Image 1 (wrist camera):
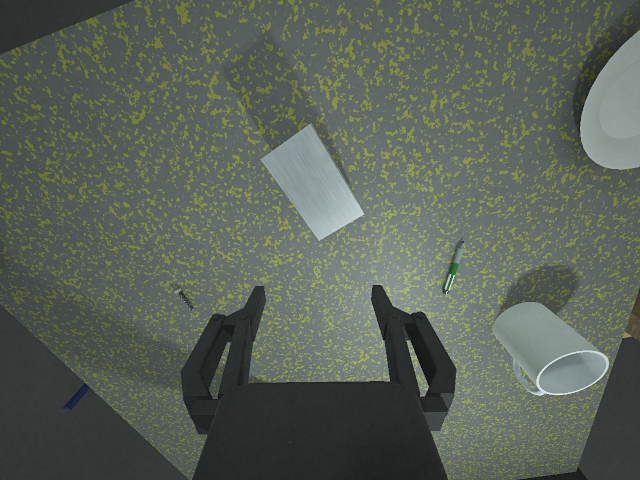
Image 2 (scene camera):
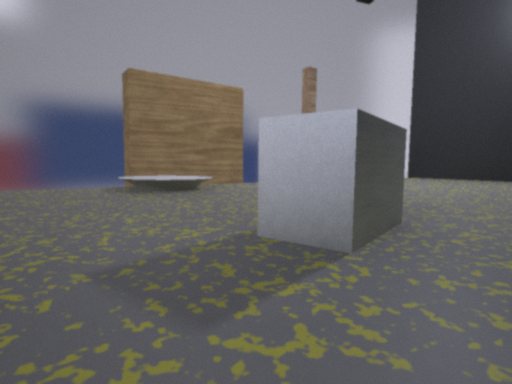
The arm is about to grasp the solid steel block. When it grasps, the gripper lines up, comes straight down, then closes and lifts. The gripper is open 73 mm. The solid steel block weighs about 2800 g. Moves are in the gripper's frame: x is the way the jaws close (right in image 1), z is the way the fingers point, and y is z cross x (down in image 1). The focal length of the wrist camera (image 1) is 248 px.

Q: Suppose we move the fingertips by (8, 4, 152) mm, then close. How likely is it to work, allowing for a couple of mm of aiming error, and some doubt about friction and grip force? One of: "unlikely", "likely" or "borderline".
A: unlikely

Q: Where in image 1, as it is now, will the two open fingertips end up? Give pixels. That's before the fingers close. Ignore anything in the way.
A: (294, 219) and (353, 219)

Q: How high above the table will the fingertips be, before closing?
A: 17 mm
